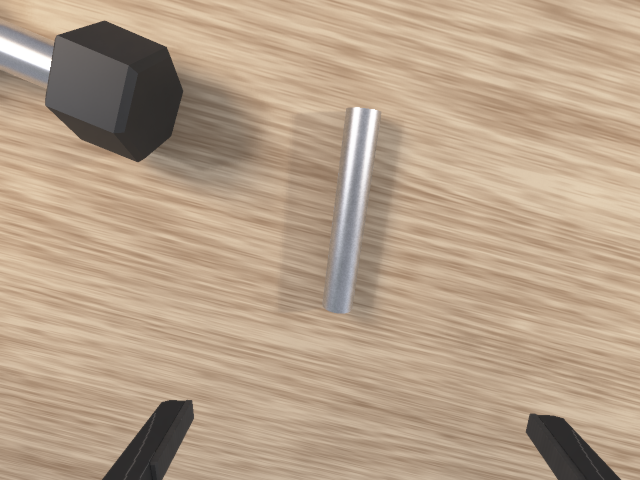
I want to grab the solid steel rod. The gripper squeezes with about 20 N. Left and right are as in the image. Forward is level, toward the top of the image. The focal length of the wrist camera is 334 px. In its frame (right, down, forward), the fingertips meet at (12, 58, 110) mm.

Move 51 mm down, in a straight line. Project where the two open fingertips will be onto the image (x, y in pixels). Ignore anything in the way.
(236, 328) and (465, 336)

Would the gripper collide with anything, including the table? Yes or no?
No

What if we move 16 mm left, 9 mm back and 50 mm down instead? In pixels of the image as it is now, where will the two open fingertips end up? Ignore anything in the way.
(204, 345) and (430, 353)

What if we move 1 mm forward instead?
(193, 406) and (527, 420)

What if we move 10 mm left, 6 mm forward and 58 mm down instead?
(220, 310) and (442, 317)

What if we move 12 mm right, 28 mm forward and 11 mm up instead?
(210, 356) and (612, 370)

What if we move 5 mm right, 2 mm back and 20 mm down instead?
(228, 375) and (511, 385)

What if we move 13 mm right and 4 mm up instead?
(228, 418) and (576, 433)

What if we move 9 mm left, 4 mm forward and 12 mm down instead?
(180, 373) and (483, 385)
